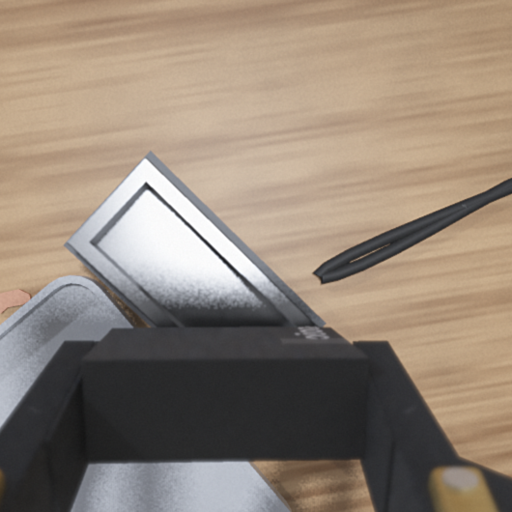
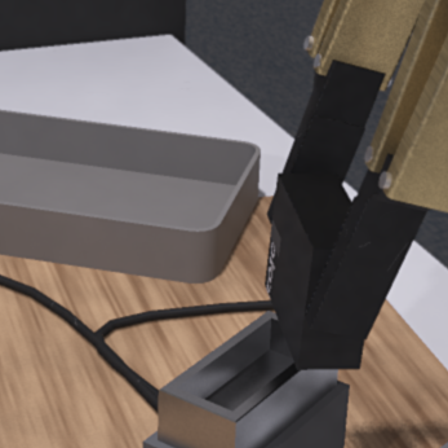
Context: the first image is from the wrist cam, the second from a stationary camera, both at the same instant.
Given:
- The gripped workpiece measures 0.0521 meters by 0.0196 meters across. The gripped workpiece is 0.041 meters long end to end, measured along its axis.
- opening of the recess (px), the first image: (196, 287)
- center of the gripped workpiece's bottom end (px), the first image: (222, 367)
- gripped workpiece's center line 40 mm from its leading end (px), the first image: (227, 409)
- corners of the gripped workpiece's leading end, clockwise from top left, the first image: (112, 327), (330, 326), (327, 405), (115, 407)
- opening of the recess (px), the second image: (253, 361)
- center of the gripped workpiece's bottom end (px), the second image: (309, 325)
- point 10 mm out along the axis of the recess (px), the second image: (254, 334)
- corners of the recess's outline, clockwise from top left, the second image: (176, 387), (271, 317), (324, 337), (232, 411)
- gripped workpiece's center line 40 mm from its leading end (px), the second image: (325, 212)
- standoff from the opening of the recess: 8.5 mm
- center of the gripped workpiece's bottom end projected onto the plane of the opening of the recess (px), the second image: (308, 348)
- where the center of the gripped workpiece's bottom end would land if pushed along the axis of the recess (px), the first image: (221, 362)
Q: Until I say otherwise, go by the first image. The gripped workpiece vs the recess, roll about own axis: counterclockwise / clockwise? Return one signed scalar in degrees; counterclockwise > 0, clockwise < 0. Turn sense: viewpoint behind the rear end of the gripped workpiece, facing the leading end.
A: +44
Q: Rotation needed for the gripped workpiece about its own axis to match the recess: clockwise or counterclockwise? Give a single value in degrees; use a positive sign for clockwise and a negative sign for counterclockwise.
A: +44
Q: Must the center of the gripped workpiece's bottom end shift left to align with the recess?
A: yes
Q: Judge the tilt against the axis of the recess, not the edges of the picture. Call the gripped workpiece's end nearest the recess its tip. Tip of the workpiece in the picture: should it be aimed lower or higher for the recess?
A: lower
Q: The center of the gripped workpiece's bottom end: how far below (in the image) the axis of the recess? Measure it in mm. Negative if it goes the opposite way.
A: +19.1
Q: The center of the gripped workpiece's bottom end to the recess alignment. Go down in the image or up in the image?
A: up
